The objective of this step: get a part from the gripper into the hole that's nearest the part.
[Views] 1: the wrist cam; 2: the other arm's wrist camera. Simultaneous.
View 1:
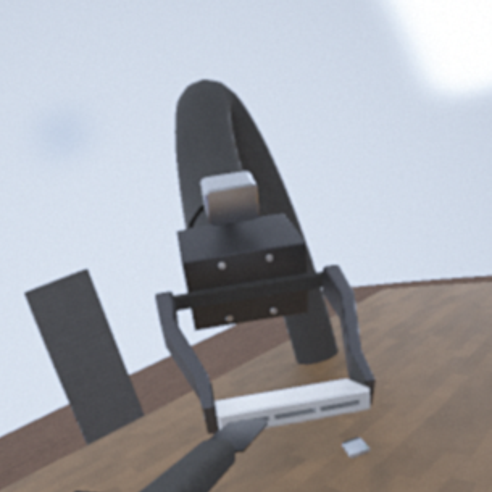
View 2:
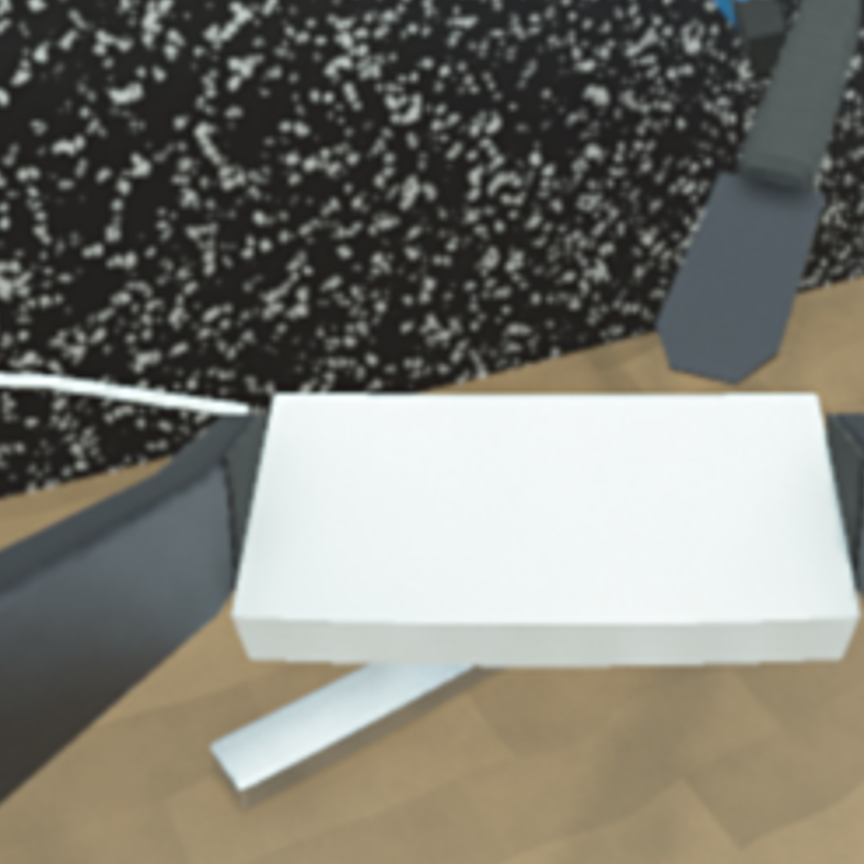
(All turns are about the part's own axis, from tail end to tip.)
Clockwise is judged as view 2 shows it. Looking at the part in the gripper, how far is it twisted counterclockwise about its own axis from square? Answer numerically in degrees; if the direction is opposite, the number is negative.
-12

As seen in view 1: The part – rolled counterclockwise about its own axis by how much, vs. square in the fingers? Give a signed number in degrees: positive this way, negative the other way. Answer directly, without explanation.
12

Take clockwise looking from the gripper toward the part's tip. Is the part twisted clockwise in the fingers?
No
